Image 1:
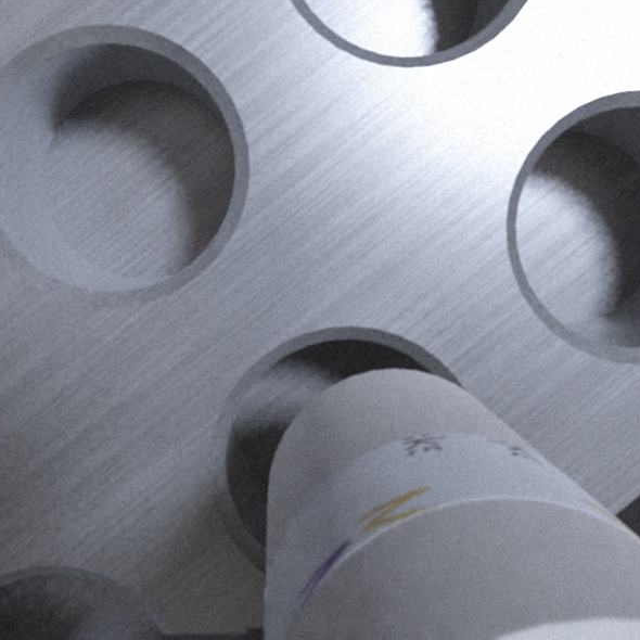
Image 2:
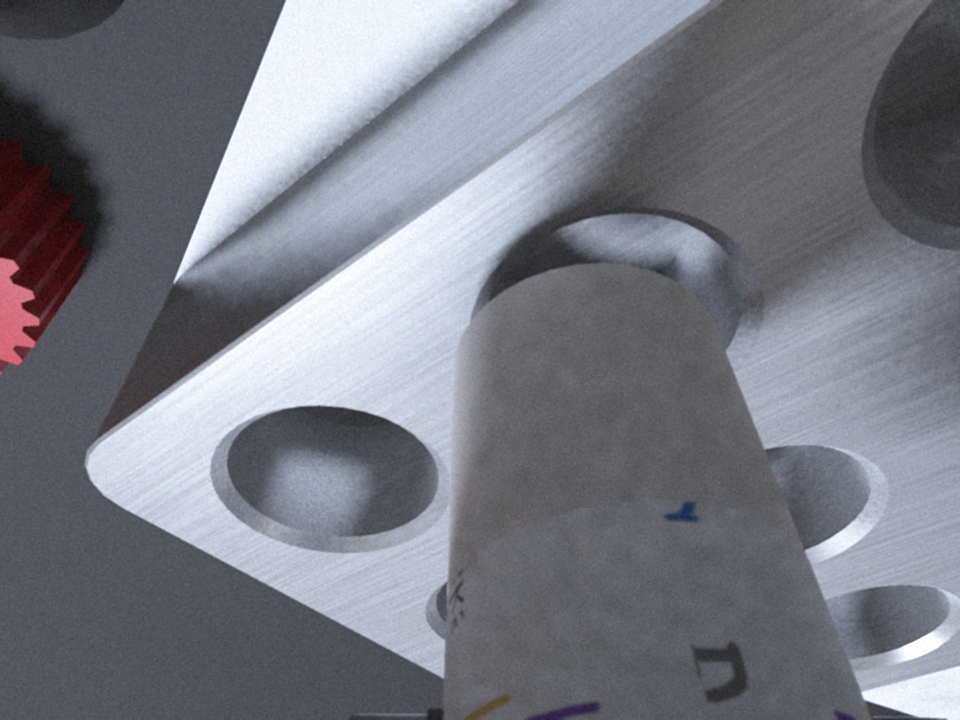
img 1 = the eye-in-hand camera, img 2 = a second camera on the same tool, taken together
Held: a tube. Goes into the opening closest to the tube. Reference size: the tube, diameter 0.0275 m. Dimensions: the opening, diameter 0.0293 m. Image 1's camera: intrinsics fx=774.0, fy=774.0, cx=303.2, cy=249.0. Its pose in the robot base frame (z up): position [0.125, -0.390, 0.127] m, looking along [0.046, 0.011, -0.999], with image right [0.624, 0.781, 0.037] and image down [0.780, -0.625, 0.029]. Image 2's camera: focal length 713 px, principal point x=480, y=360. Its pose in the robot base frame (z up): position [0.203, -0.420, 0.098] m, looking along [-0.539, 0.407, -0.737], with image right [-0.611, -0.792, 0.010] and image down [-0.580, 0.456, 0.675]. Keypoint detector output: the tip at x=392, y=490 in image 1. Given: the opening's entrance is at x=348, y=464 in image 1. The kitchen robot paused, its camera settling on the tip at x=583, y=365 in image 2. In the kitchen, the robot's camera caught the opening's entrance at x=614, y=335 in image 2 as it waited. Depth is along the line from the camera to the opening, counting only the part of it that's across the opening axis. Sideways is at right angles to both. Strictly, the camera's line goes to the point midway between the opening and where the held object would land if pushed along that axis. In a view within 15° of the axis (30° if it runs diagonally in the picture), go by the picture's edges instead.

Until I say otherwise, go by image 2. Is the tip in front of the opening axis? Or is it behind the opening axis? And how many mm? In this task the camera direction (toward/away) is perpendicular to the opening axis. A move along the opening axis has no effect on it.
2 mm in front
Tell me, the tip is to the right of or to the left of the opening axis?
Left
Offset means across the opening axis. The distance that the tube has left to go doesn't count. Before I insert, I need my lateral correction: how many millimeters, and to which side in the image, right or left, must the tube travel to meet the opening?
4 mm, right
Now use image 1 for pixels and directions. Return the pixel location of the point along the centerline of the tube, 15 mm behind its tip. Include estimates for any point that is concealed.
x=417, y=546
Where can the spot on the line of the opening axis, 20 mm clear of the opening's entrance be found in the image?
x=368, y=530
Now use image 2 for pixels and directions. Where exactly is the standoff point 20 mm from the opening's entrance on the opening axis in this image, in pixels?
x=646, y=476
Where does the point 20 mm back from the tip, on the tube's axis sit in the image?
x=611, y=527
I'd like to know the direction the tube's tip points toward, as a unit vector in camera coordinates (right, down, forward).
[-0.01, -0.68, 0.74]
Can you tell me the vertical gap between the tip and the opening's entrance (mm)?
6
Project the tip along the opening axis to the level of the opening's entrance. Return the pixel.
x=577, y=327
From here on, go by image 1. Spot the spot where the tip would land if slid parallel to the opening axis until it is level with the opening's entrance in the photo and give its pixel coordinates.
x=384, y=472
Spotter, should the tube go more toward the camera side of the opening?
Yes
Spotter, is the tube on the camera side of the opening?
No
